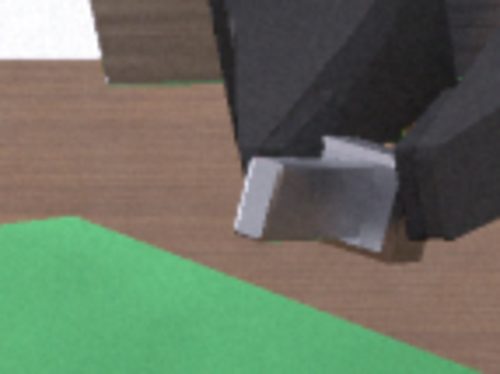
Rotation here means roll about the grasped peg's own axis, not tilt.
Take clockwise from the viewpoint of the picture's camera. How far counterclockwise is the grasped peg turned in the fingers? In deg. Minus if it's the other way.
-16
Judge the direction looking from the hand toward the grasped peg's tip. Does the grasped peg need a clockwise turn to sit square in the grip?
Yes
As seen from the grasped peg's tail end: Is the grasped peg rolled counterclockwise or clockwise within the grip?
Counterclockwise
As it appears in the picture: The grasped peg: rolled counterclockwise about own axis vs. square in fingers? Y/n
No
